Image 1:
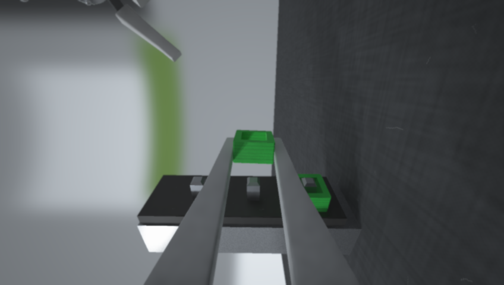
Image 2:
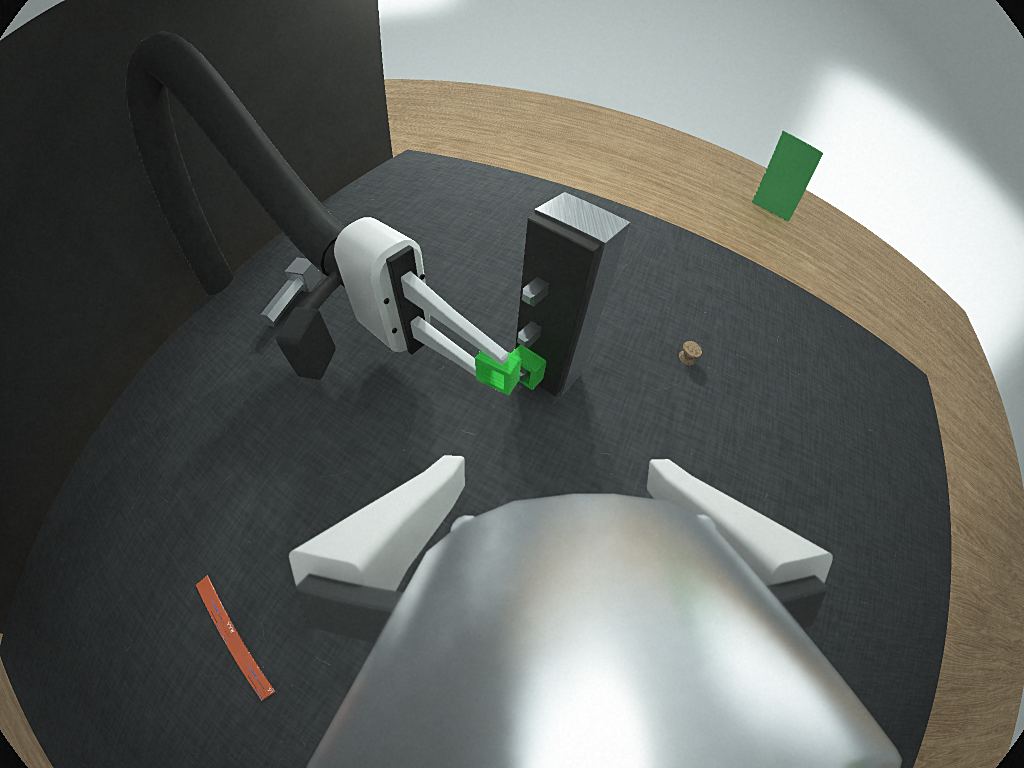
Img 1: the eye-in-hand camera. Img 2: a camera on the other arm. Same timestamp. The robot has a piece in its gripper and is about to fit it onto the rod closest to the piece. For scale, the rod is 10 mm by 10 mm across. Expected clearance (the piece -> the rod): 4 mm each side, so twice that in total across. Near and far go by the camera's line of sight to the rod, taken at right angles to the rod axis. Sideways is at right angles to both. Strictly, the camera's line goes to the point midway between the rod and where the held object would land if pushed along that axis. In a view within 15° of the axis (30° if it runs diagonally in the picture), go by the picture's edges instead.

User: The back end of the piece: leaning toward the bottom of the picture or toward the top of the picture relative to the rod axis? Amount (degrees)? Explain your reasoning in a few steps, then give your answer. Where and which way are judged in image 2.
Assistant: Leading end at [503, 361]
10 mm back along its center line: [496, 371]
If it were straight, that would be at [494, 370]
The difference has a component of 2.5 px toward the bottom of the picture
At about 1.45 px/mm, that's 2.5 / 1.45 = 1.7 mm
Its back end leans asin(1.7 / 10) = 10° that way, so its leading end points toward the top of the picture
Answer: 10° down
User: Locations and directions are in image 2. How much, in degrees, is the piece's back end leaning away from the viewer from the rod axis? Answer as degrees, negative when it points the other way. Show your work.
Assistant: Leading end at [503, 361]
10 mm back along its center line: [496, 371]
If it were straight, that would be at [494, 370]
The difference has a component of 0.3 px toward the viewer
At about 0.65 px/mm, that's 0.3 / 0.65 = 0.5 mm
Its back end leans asin(0.5 / 10) = 3° that way, so its leading end points away from the viewer
Answer: -3
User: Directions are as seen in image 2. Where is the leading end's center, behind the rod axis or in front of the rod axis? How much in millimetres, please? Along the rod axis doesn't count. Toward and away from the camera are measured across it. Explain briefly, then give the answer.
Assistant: Image 2: leading end at [503, 361], rod at [521, 342]
Image 1: leading end at [253, 155], rod at [253, 179]
Let g be the gap along the axis, d the offset away from image 2's camera, and s the offset downward in image 2
s ≈ 1.0 mm
In image 2 it looks 18.5 mm out along the axis: 0.84 g + 0.54 d = 18.5
In image 1 it looks -0.3 mm across the axis (right is positive): 0.91 d + 0.41 s = -0.3
Solving: g = 22.5 mm, d = -0.8 mm
Answer: 0.8 mm in front
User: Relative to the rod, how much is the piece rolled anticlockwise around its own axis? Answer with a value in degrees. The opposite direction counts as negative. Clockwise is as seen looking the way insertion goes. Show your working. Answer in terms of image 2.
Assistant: Across its leading end, its midline runs from [486, 353] to [520, 369]
Matched to the rod, that would run from [486, 353] to [520, 369]
So it's rolled about 0°
Answer: 0
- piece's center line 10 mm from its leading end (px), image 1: [253, 142]
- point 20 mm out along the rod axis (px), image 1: [253, 159]
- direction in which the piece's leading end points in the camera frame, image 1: [-0.03, 0.94, 0.35]
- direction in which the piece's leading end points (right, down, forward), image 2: [0.48, -0.73, 0.48]
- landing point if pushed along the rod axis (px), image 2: [522, 343]
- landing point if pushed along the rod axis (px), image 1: [253, 178]
